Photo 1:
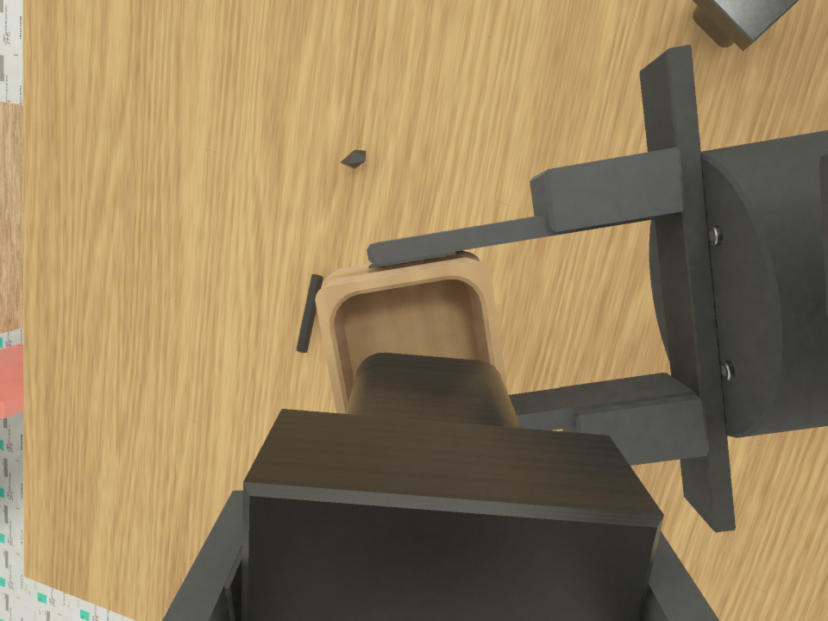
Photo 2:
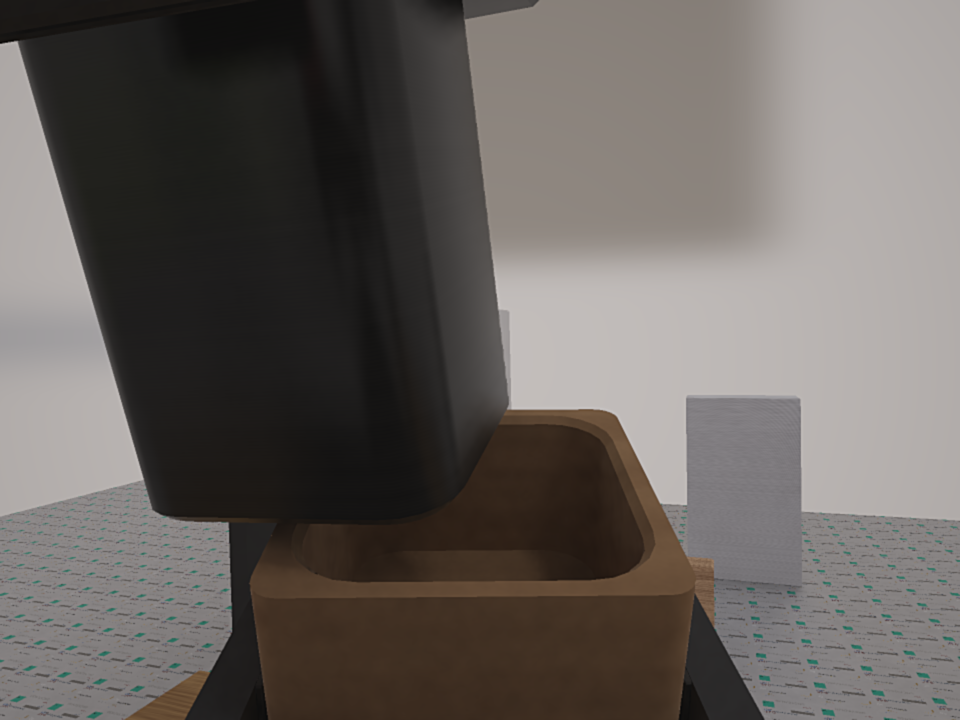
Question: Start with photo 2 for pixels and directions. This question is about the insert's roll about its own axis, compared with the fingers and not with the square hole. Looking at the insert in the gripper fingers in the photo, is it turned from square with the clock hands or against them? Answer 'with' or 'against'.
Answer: with

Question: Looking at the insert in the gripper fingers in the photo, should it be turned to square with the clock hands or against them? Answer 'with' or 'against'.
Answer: against

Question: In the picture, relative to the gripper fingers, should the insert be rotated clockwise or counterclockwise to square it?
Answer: It should be rotated counterclockwise.

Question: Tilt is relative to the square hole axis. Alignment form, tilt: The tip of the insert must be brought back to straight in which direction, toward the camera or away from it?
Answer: The tip must be brought back 4° away from the camera.

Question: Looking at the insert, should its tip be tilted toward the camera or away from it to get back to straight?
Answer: away

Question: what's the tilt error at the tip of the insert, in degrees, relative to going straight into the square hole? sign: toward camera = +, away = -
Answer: +4°

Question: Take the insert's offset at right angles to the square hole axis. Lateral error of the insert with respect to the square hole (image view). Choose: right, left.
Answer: Left

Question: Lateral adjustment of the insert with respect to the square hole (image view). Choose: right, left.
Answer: Right

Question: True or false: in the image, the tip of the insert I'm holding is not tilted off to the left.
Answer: True

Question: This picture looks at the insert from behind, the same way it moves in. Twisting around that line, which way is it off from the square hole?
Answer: Clockwise.

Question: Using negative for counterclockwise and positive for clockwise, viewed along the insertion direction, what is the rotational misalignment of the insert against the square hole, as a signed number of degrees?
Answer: +14°
